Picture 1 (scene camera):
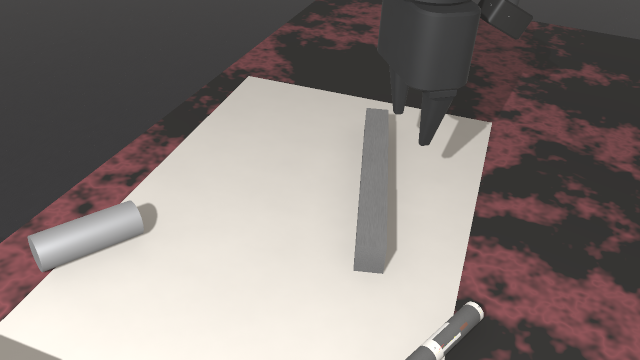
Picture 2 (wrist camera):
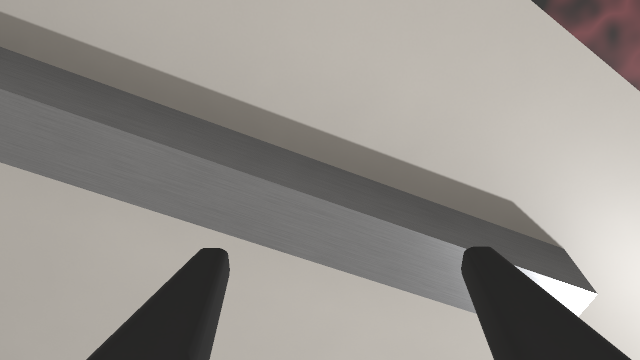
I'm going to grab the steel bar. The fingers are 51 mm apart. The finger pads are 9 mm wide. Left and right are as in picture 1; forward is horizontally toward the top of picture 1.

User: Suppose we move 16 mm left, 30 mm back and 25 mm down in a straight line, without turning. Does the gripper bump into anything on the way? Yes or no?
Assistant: No
